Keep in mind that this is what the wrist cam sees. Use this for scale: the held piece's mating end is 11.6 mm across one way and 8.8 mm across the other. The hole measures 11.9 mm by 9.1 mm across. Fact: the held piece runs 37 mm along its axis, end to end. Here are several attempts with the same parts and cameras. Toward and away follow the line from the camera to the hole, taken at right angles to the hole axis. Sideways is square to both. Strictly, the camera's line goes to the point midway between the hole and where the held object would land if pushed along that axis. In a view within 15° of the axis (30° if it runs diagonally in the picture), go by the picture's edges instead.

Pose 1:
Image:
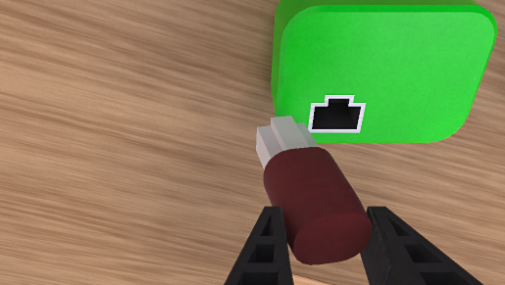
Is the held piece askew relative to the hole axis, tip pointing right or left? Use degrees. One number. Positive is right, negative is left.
-10.0
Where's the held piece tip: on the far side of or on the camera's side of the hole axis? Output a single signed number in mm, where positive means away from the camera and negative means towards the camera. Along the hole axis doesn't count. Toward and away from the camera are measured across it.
-5.1
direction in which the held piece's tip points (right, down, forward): [-0.18, -0.61, 0.78]

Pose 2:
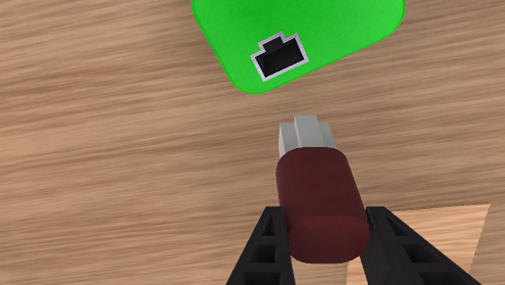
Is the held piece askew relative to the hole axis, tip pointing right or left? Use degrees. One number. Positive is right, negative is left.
-1.2
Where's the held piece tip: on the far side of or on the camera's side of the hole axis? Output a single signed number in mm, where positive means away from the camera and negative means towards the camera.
+9.6
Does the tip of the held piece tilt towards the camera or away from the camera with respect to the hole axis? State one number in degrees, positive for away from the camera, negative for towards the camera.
+0.3
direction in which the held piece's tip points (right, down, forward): [0.00, -0.62, 0.78]

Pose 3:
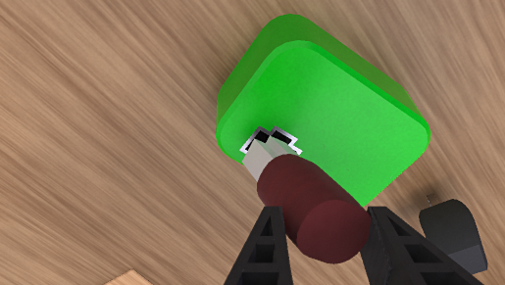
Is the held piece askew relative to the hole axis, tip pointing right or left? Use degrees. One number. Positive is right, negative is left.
-17.0
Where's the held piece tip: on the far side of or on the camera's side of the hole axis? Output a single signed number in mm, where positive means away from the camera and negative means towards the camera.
-1.1
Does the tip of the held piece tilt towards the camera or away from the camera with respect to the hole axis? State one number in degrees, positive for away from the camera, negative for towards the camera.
+9.5
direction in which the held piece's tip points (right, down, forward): [-0.27, -0.43, 0.86]

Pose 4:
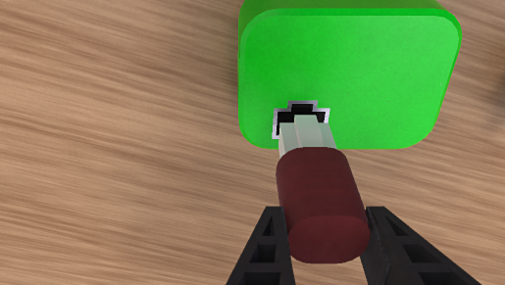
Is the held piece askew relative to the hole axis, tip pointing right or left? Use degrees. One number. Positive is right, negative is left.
0.0
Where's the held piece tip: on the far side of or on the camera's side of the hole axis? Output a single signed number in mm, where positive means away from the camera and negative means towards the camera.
0.0
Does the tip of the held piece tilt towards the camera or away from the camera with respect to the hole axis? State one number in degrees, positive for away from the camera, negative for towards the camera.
0.0
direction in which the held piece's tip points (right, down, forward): [0.00, -0.62, 0.78]

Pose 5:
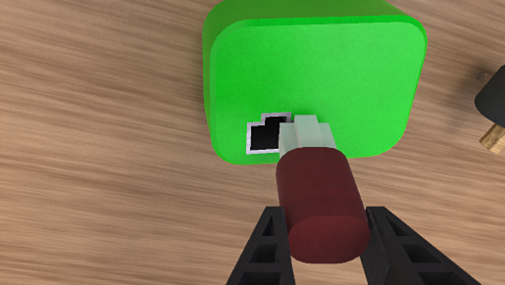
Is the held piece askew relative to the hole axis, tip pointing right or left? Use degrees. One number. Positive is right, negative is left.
+8.1
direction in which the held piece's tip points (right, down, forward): [0.00, -0.62, 0.78]

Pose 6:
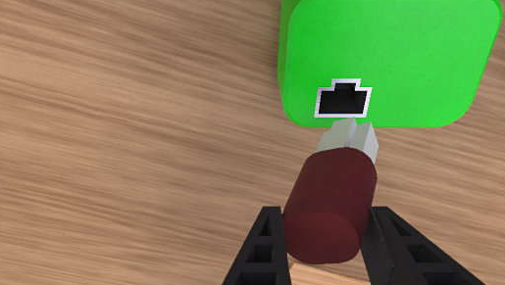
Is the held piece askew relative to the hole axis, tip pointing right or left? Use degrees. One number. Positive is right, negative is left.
+18.8
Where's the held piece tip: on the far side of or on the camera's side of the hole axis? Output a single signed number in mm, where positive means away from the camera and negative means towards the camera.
+1.7
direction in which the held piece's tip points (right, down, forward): [0.36, -0.58, 0.73]

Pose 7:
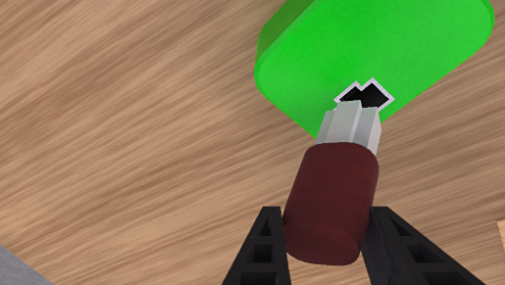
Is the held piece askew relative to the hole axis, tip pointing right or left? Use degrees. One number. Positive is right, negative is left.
+17.4
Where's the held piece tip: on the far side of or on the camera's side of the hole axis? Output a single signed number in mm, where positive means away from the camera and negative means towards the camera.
-4.8
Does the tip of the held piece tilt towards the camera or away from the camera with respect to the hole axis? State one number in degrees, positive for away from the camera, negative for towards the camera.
-2.4
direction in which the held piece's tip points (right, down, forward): [0.35, -0.72, 0.60]

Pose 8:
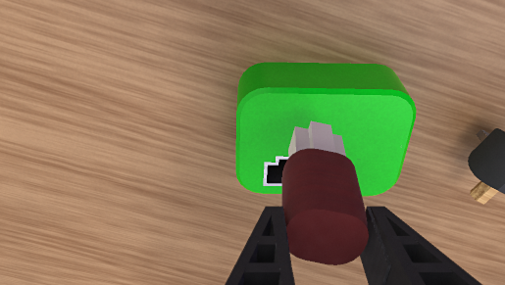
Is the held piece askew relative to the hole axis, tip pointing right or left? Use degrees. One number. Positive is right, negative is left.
+2.7
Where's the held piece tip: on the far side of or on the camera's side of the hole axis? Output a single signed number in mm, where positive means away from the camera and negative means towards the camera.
-20.7
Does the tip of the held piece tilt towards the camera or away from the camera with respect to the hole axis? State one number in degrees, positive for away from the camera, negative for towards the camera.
+3.2
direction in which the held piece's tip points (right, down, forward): [0.10, -0.56, 0.82]
